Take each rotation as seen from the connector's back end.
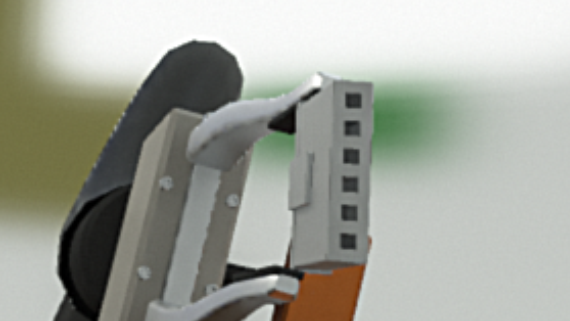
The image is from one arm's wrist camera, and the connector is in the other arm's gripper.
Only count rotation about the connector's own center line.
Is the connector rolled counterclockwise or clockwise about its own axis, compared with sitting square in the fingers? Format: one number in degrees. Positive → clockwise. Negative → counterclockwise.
10
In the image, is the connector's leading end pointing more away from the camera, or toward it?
Toward
